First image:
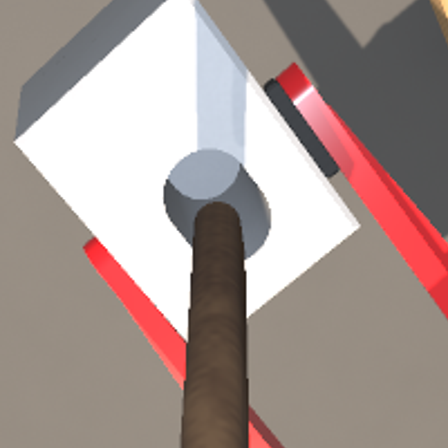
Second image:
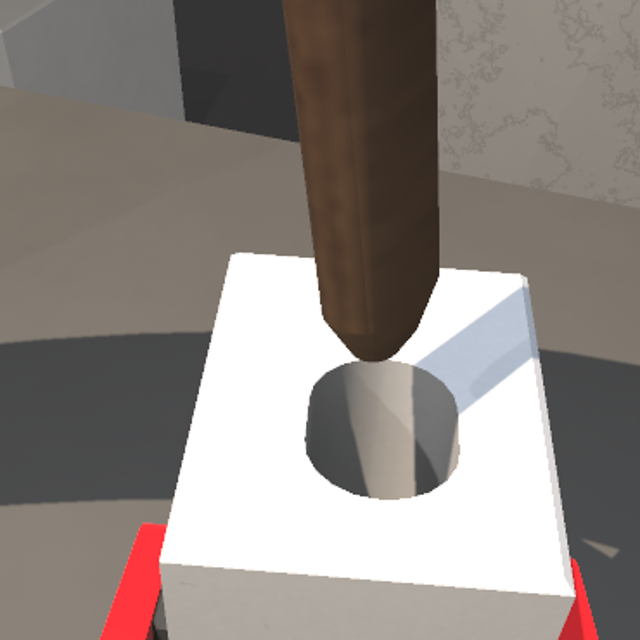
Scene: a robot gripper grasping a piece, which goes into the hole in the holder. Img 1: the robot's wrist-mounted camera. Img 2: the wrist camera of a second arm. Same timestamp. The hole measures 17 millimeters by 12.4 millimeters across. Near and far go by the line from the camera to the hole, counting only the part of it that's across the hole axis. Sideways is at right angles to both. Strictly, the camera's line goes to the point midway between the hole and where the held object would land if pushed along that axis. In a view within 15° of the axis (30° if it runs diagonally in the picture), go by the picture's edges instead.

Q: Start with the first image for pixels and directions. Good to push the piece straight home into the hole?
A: Not yet. Swing the piece's back end 8° right and 3° closer to the camera, pivoting on its leading end. Roll it 29° counterclockwise, as seen from its back end. Then slide it straight in.
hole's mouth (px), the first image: (217, 208)
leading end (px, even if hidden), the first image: (220, 229)
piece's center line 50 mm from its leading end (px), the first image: (216, 422)
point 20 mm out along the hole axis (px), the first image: (235, 252)
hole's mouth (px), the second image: (382, 424)
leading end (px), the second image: (384, 336)
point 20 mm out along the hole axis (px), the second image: (413, 196)
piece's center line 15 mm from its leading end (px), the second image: (371, 142)
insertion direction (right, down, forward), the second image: [-0.04, 0.67, 0.74]
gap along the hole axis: 9 mm
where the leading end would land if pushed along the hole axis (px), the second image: (373, 422)
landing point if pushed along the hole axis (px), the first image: (213, 211)
